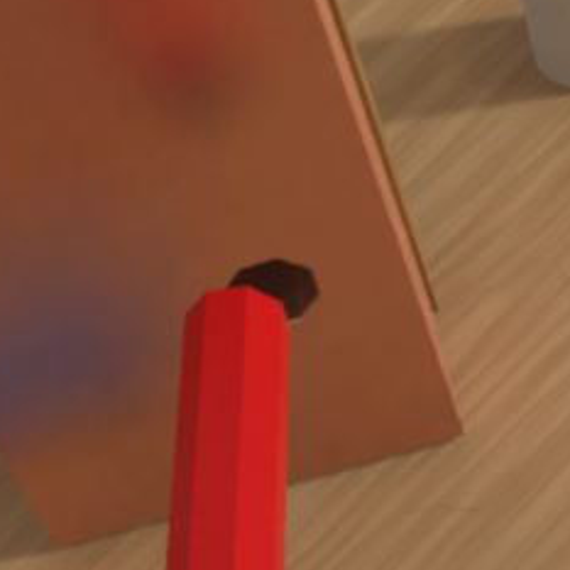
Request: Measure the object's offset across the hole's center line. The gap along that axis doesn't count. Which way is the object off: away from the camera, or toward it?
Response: toward
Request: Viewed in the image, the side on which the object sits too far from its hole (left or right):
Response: Left
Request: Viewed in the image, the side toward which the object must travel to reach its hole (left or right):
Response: Right
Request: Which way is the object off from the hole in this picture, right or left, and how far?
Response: Left, 3.7 mm
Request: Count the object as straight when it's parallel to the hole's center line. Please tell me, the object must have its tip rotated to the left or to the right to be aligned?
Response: To the left.
